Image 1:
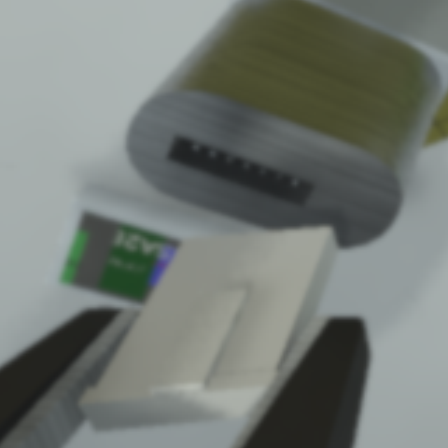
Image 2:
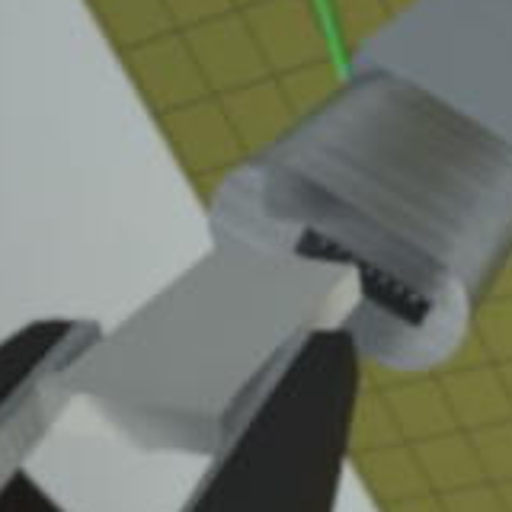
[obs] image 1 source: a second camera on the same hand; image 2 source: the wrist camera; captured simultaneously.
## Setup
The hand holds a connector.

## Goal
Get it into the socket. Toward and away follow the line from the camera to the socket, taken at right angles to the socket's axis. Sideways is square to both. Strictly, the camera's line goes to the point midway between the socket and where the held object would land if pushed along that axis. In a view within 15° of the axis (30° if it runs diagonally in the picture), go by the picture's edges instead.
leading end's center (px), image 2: (289, 271)
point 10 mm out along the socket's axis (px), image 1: (211, 220)
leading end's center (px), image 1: (263, 242)
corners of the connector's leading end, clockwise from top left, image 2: (216, 245), (358, 264), (362, 297), (222, 278)
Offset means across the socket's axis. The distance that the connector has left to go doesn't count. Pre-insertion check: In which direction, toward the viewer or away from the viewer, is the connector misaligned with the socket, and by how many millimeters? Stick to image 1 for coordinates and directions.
Away from the viewer, 2.7 mm
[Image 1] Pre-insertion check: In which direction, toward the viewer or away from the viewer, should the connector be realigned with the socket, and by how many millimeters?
Toward the viewer, 2.7 mm
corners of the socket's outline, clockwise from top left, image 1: (175, 134), (315, 184), (304, 207), (165, 159)
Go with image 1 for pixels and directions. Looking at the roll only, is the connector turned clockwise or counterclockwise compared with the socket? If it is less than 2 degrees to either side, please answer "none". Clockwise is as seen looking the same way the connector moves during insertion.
counterclockwise
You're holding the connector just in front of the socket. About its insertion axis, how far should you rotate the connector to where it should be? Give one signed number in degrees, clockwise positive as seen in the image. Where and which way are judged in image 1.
+32°
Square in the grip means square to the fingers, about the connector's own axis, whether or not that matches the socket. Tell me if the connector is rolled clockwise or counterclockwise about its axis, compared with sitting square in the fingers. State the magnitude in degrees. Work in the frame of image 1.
0 degrees
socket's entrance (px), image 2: (363, 277)
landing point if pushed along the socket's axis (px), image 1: (285, 202)
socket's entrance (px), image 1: (242, 172)
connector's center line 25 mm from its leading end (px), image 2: (135, 416)
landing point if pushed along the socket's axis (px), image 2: (325, 233)
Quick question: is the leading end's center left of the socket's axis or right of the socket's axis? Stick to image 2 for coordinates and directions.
left
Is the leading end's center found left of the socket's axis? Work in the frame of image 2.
yes
